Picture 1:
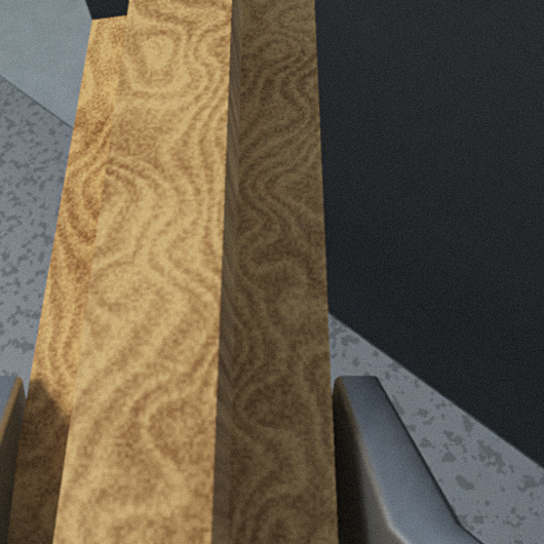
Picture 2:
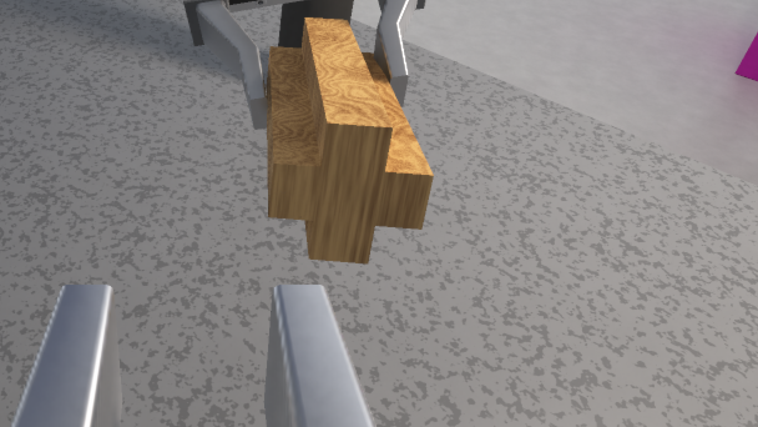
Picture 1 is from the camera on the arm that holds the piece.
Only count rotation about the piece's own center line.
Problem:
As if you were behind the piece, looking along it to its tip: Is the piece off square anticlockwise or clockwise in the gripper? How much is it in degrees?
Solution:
anticlockwise, 12°
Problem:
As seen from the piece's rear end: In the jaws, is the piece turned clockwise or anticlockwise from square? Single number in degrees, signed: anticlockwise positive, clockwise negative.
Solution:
+12
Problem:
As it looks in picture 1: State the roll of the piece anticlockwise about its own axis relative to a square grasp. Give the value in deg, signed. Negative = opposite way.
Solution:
+12
